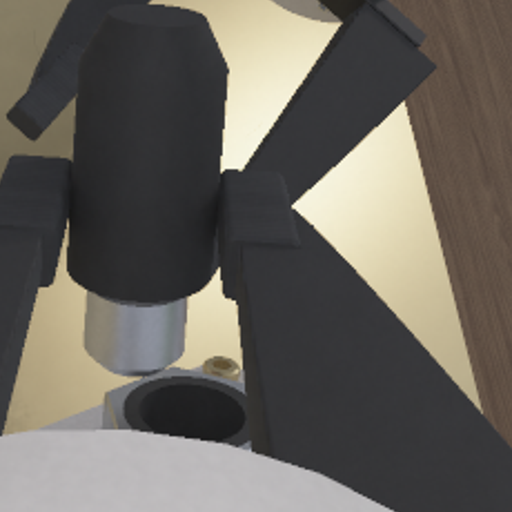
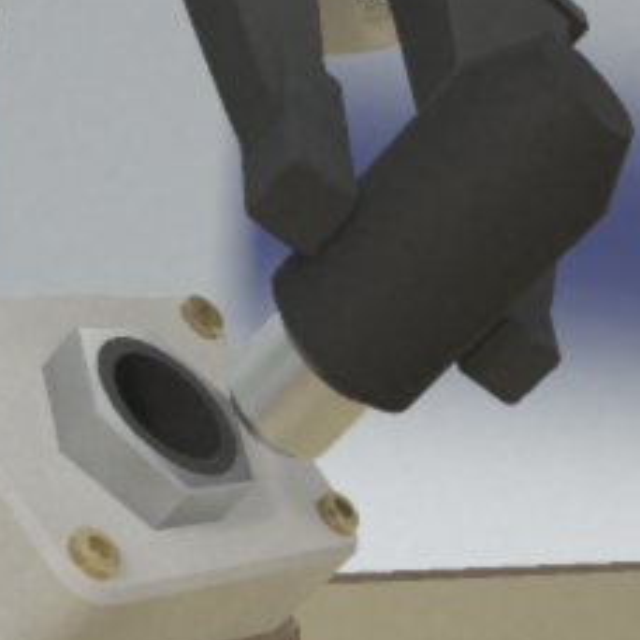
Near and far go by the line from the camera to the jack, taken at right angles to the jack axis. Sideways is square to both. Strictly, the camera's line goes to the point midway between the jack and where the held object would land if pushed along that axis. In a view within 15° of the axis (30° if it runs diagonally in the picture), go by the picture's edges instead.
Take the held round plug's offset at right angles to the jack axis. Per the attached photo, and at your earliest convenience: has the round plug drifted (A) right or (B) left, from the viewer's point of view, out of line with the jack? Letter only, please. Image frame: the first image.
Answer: B
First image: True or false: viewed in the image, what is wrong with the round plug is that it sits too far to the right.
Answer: False
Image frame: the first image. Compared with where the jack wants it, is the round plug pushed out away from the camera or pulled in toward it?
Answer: Pushed out
